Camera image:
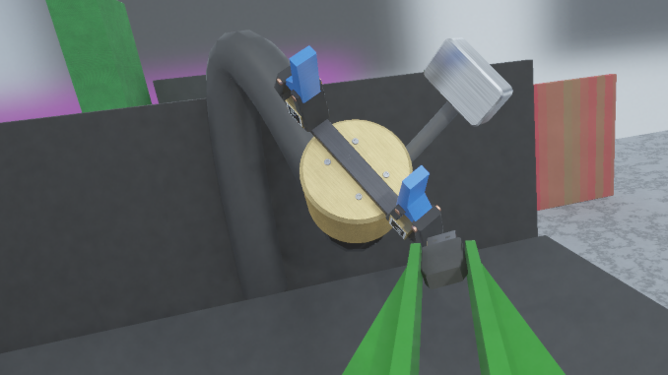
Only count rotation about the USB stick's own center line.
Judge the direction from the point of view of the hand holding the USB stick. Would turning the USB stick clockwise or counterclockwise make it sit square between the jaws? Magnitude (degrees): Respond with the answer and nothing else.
14 degrees clockwise
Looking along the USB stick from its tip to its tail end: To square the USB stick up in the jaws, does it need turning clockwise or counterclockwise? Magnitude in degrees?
14 degrees counterclockwise
